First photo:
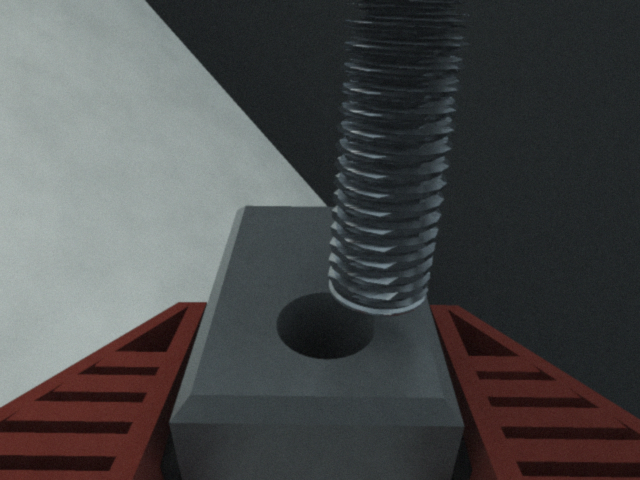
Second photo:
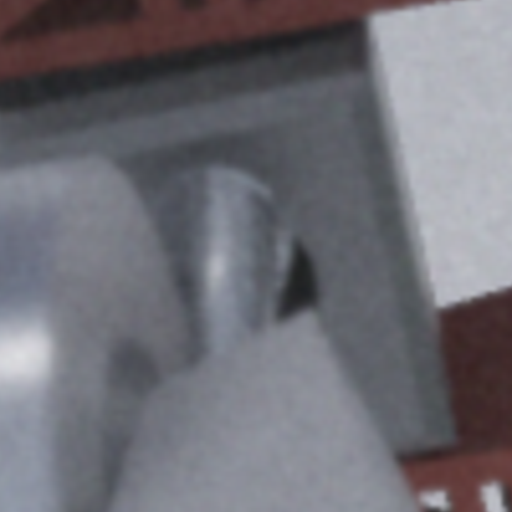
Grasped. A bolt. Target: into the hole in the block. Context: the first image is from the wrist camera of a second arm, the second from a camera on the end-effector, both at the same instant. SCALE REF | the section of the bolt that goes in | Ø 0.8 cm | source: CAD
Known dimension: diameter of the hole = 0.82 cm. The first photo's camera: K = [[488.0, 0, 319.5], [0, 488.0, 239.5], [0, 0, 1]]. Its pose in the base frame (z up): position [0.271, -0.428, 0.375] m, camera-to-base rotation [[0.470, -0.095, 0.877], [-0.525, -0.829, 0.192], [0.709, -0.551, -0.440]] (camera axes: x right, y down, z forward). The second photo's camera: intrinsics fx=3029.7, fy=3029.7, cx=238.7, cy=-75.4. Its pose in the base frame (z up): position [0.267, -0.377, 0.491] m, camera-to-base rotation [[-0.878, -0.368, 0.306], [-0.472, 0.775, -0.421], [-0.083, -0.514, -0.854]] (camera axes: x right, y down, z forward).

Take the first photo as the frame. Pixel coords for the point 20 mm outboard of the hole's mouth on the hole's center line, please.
(332, 73)
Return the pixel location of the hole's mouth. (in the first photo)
(326, 323)
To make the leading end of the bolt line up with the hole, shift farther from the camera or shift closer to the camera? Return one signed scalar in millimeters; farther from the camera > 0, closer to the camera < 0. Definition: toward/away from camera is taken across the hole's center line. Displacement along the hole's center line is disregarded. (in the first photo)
-0.6
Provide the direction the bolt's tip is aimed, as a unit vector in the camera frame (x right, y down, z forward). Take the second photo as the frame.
[0.11, -0.23, 0.97]
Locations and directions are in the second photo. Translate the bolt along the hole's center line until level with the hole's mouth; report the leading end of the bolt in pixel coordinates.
(214, 218)
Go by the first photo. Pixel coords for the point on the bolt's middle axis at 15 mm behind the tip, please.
(398, 96)
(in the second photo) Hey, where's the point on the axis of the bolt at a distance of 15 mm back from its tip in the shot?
(172, 353)
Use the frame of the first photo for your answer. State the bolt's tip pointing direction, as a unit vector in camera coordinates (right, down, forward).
[-0.04, 0.90, 0.44]
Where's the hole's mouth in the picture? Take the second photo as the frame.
(236, 291)
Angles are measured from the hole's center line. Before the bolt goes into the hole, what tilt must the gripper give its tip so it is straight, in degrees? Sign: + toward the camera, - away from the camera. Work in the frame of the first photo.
-5.3°
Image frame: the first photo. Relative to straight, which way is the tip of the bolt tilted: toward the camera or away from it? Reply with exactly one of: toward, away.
toward
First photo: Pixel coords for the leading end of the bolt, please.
(376, 290)
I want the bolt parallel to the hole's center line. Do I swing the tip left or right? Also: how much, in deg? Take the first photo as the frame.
Right, 1.4 deg
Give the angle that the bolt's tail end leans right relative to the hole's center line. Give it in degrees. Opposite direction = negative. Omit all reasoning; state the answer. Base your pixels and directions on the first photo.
1.4
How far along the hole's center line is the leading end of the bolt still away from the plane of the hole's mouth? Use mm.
3.3 mm
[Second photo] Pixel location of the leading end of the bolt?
(213, 240)
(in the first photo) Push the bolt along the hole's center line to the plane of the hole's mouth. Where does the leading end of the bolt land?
(373, 321)
